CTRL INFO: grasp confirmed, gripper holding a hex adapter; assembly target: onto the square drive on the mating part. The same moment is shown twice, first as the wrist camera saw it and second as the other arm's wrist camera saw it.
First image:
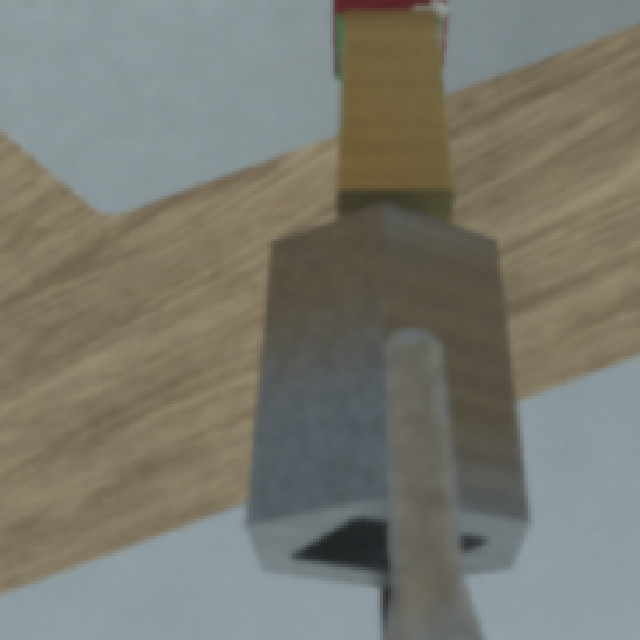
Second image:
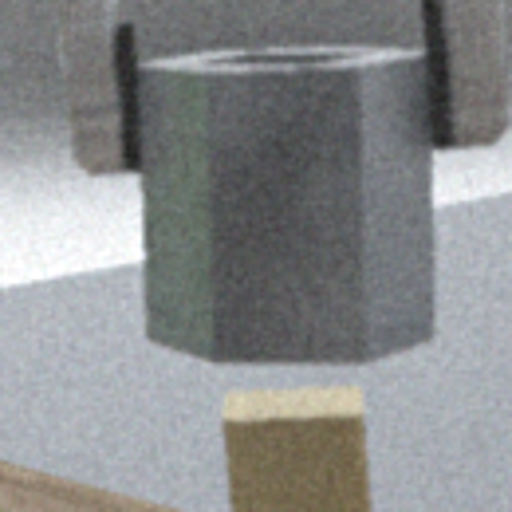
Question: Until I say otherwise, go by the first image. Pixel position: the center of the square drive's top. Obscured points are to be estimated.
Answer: (394, 225)
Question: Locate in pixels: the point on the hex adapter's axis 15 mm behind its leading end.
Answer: (386, 410)
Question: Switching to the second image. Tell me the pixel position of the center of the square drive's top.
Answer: (292, 402)
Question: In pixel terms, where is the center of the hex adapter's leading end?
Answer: (288, 341)
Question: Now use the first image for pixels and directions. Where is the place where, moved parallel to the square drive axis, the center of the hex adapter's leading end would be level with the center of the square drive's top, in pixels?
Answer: (383, 226)
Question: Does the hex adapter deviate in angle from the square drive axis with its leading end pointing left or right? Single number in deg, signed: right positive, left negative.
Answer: 0
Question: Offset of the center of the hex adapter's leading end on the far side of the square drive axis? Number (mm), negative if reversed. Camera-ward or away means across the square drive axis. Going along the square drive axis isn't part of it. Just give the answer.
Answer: 0.0
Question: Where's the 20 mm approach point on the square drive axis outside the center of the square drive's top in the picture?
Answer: (399, 393)
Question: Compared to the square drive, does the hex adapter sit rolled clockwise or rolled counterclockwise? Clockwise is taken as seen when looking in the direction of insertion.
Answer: clockwise
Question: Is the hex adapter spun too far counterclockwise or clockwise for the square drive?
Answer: Clockwise
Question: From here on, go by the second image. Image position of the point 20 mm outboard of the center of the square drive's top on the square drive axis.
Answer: (275, 198)
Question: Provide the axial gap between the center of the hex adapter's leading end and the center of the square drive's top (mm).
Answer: 6.3 mm
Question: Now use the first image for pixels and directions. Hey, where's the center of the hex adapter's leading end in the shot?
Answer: (384, 273)
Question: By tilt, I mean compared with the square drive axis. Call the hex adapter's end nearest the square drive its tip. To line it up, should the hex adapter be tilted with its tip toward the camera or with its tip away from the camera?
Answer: Tilt it 3° with its tip away from the camera.
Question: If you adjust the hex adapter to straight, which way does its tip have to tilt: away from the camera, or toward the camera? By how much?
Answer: Away from the camera, 3 degrees
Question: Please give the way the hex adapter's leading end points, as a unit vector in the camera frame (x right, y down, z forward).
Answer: [-0.01, -0.74, 0.67]
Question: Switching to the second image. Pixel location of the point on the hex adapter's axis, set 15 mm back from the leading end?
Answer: (284, 185)
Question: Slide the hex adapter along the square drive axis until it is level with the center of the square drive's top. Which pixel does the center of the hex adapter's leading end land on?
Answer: (293, 405)
